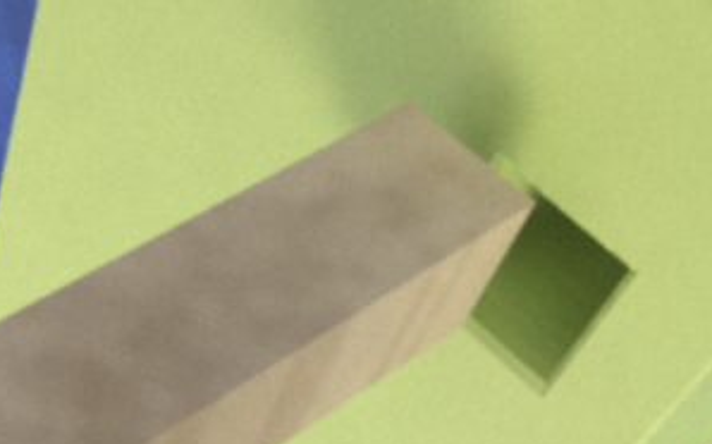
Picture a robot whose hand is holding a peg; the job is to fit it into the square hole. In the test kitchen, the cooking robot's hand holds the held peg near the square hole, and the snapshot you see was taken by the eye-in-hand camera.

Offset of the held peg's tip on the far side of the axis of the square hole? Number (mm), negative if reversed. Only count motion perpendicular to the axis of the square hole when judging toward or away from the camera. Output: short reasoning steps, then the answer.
Tip at (441, 214), square hole at (520, 280)
Gap along the axis ≈ 3.2 mm
Pushed straight in, it lands at (472, 196)
Its miss has a component of 1.2 px away from the camera
Scale that way ≈ 13.3 px/mm
Offset = 1.2 / 13.3 = 0.1 mm
Answer: +0.1

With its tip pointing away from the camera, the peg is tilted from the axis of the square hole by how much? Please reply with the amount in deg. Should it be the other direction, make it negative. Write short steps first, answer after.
If it were straight, the peg would be seen about 41° from end-on
It's seen about 41° from end-on
Its back end leans 41 - 41 = 0°
Answer: 0

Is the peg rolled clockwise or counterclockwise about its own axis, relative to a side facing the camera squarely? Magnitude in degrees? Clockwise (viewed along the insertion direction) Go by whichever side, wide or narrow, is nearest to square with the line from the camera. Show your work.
Across its tip, its midline runs from (389, 171) to (494, 259)
Square to the camera, that would run from (407, 149) to (474, 279)
So it's rolled about 27° counterclockwise
Answer: Counterclockwise, 27°

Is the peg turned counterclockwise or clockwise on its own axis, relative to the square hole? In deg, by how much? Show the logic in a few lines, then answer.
Across its tip, its midline runs from (389, 171) to (494, 259)
Matched to the square hole, that would run from (389, 169) to (494, 260)
So it's rolled about 1° counterclockwise
Answer: Counterclockwise, 1°

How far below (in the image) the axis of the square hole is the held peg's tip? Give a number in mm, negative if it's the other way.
-6.2

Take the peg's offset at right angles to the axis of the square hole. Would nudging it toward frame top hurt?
Yes
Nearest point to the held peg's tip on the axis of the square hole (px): (490, 299)
